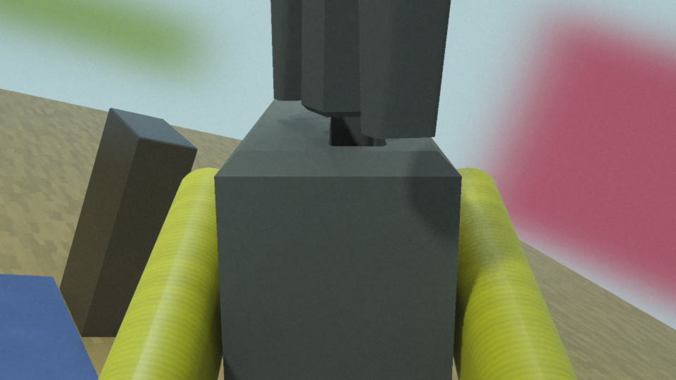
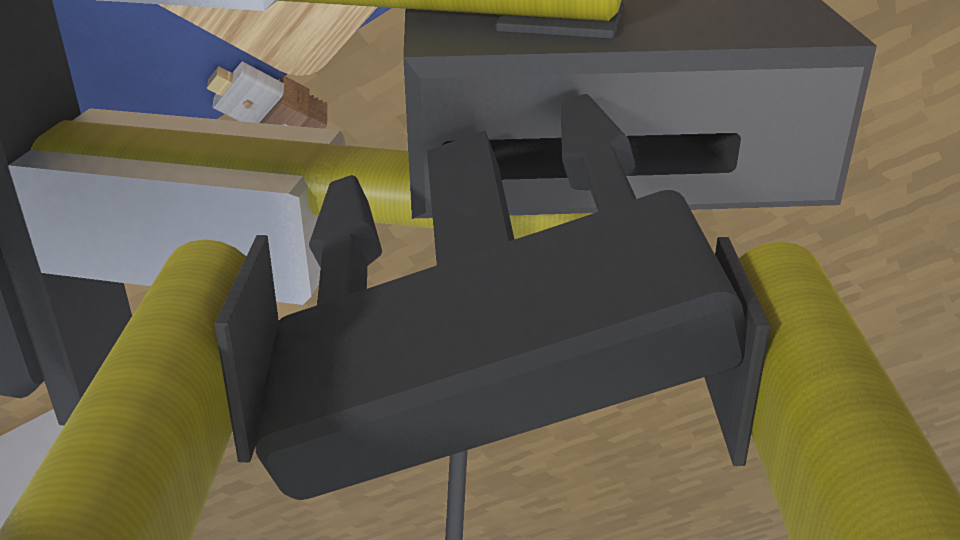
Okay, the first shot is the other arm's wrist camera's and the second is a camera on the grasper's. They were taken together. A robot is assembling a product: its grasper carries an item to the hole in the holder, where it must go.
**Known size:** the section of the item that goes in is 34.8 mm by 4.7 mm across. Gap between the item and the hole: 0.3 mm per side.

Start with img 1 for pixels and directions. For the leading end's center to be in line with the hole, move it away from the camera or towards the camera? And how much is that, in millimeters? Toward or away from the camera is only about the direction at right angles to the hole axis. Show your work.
Img 1: leading end at (336, 113), hole at (353, 117)
Img 2: leading end at (462, 156), hole at (591, 157)
Let g be the gap along the axis, d the offset away from img 1's camera, and s the offset to the right in img 1
s ≈ -1.7 mm
In img 1 it looks 0.4 mm out along the axis: 0.99 g + 0.15 d = 0.4
In img 2 it looks -13.6 mm across the axis (right is positive): 0.93 d - 0.36 s = -13.6
Solving: g = 2.7 mm, d = -15.3 mm
Answer: away, 15.3 mm
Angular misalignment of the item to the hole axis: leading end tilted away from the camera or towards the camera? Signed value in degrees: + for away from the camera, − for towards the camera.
-2
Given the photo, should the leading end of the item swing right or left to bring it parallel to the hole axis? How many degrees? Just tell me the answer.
right, 1°
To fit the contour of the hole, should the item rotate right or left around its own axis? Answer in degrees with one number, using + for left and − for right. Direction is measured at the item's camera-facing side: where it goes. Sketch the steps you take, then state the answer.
Across its leading end, its midline runs from (311, 113) to (360, 112)
Matched to the hole, that would run from (310, 112) to (362, 113)
So it's rolled about 18° right
Answer: 18
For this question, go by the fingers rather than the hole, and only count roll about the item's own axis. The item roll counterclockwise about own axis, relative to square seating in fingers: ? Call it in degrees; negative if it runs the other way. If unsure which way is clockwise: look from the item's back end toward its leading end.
19
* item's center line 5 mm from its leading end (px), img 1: (337, 57)
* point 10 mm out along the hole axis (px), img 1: (354, 27)
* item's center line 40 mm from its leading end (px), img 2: (498, 387)
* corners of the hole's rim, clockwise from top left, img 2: (440, 141), (742, 132), (735, 172), (441, 181)
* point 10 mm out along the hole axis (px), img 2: (605, 197)
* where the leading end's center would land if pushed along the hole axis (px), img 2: (461, 146)
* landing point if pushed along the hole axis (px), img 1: (336, 141)
